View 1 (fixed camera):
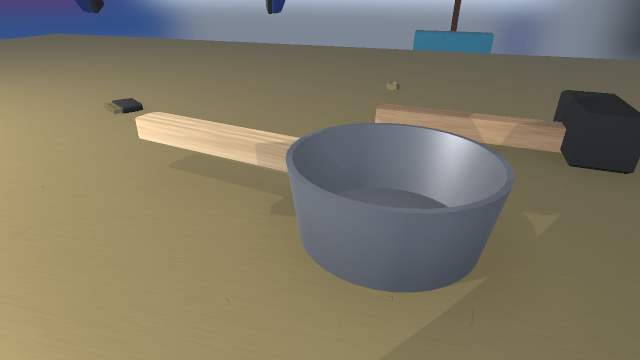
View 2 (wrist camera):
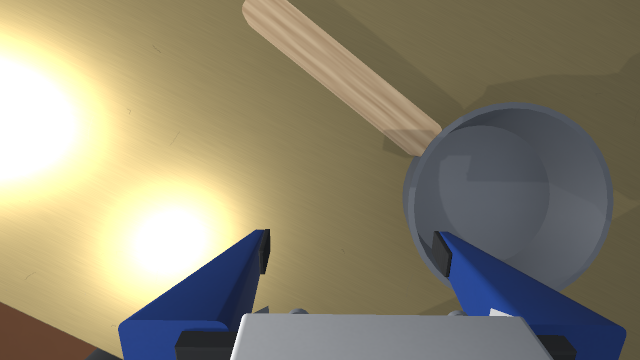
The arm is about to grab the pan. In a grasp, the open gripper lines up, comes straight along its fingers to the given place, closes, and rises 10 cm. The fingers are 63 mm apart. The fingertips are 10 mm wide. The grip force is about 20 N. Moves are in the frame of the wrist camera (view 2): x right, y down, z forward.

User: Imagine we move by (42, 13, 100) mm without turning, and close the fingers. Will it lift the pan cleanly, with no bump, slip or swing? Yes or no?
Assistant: No

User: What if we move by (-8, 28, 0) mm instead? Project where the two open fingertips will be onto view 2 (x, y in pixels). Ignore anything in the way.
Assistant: (248, 312) and (410, 314)

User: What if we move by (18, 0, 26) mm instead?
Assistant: (316, 230) and (454, 232)
